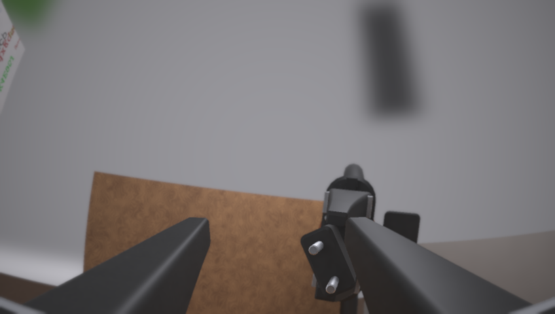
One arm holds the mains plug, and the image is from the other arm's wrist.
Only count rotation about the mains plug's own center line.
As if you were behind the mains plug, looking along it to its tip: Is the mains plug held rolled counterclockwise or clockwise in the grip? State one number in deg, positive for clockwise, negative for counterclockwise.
32
